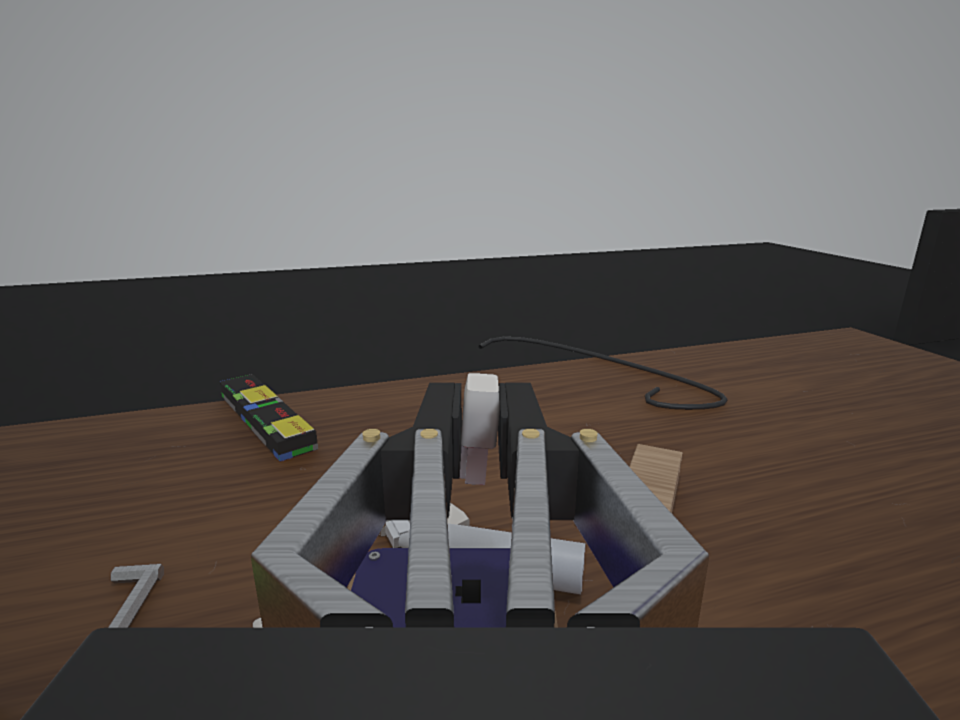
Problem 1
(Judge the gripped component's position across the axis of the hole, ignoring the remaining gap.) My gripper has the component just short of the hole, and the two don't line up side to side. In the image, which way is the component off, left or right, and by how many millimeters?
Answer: Right, 1.6 mm
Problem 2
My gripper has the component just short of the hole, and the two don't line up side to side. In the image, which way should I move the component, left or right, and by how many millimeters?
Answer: Left, 1.6 mm
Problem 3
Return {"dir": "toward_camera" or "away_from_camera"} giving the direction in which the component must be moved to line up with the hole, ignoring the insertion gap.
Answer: {"dir": "toward_camera"}
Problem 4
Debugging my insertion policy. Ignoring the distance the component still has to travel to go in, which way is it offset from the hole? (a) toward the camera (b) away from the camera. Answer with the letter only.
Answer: b
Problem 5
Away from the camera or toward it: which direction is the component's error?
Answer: Away from the camera.
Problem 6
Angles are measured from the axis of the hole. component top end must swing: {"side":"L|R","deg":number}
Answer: {"side":"L","deg":4}
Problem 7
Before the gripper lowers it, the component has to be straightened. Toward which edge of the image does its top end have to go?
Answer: Left
